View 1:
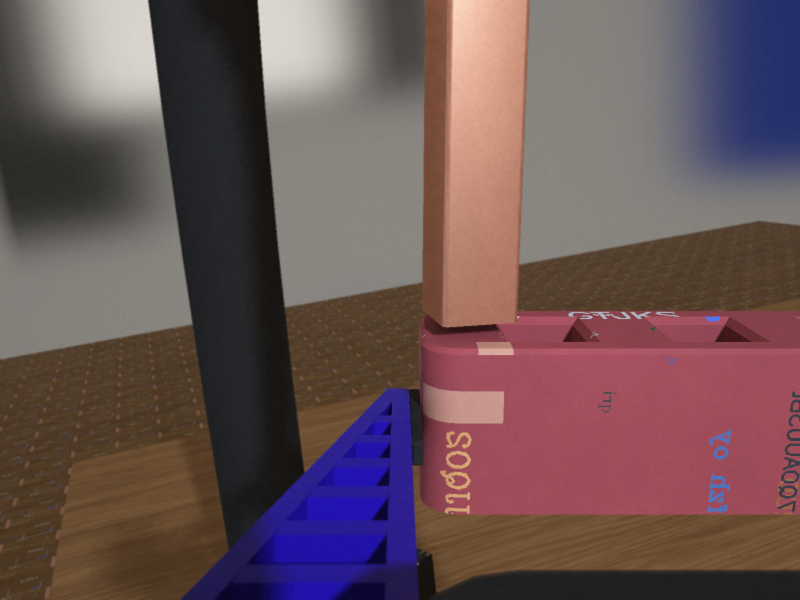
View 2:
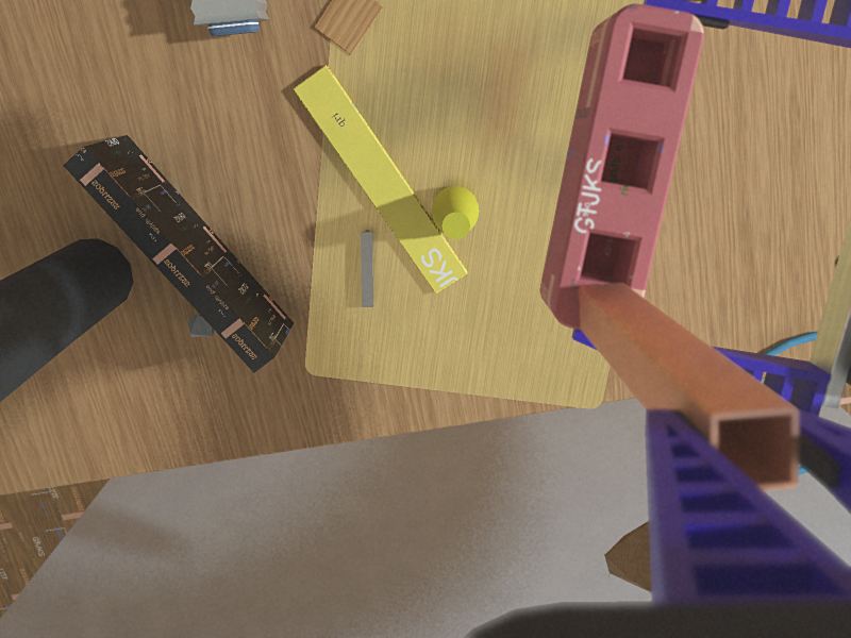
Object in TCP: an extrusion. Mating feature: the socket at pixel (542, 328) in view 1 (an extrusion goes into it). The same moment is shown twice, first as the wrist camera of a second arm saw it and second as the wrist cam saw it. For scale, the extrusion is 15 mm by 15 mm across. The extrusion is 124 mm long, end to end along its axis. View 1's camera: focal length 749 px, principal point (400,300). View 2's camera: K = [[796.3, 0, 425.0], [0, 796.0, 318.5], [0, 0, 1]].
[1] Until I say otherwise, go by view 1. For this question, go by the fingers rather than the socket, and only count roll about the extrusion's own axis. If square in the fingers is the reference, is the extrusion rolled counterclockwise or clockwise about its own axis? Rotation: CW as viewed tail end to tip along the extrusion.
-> Counterclockwise

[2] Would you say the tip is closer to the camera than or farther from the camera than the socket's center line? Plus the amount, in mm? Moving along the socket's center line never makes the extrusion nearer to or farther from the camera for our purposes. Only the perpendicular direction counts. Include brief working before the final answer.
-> View 1: tip at (468,315), socket at (542,328)
View 2: tip at (602,307), socket at (608,260)
Let g be the gap along the axis, d the offset away from view 1's camera, and s the offset to the right in view 1
s ≈ -14.7 mm
In view 1 it looks 1.9 mm out along the axis: 0.96 g + 0.27 d + 0.01 s = 1.9
In view 2 it looks 7.2 mm out along the axis: 0.26 g - 0.93 d - 0.26 s = 7.2
Solving: g = 2.9 mm, d = -2.8 mm
So: Closer, 2.8 mm

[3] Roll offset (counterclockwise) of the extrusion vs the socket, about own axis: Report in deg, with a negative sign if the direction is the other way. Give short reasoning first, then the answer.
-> Across its tip, its midline runs from (431,317) to (503,312)
Matched to the socket, that would run from (429,314) to (506,315)
So it's rolled about 14° counterclockwise
So: 14
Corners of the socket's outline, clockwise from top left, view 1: (499,318), (572,318), (591,339), (509,339)
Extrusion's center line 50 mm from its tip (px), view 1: (474,47)
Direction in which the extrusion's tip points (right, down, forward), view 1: [0.00, 0.97, 0.24]
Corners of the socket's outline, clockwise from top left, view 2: (590,232), (637,240), (626,287), (580,279)
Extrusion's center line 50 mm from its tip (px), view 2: (642,345)
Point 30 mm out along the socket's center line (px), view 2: (631,275)
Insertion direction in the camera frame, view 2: [0.01, -0.22, 0.98]
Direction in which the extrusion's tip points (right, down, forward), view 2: [0.01, -0.22, 0.98]
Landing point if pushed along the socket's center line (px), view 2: (600,305)
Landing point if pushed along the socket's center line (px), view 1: (467,329)
